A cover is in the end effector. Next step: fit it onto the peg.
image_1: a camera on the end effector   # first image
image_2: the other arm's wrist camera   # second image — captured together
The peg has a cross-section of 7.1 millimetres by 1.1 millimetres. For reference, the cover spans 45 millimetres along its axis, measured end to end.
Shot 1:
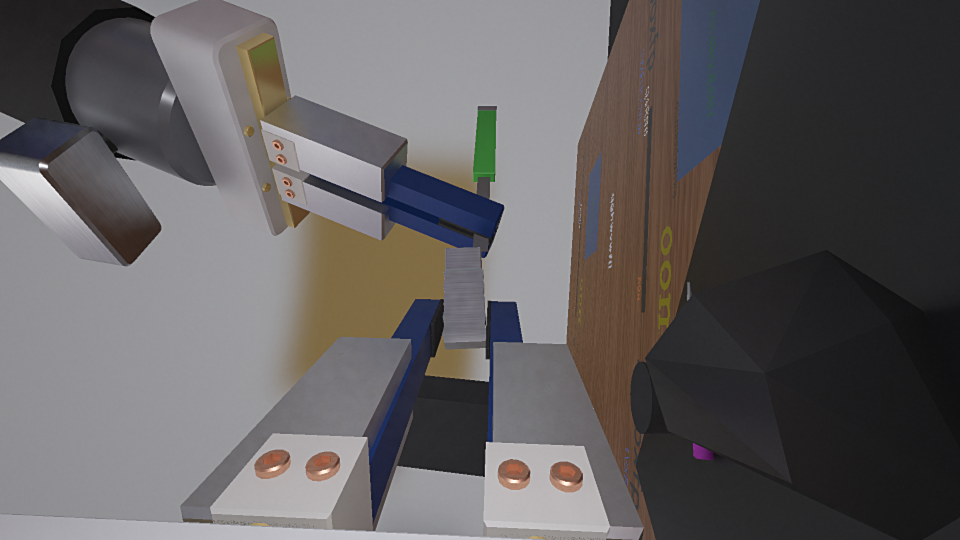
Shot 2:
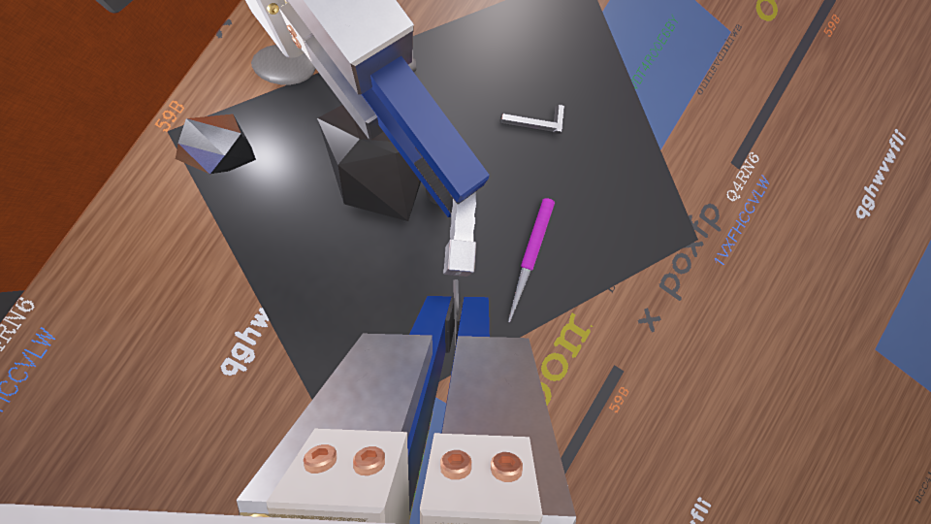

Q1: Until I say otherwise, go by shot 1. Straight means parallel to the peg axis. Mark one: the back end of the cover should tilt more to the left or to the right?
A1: left
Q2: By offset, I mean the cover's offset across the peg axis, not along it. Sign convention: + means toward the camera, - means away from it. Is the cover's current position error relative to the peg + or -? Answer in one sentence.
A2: The error is -.
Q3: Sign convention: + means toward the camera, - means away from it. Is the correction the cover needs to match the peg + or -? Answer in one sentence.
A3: The correction is +.
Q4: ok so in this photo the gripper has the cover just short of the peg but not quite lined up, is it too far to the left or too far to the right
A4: too far to the left
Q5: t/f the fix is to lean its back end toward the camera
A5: true
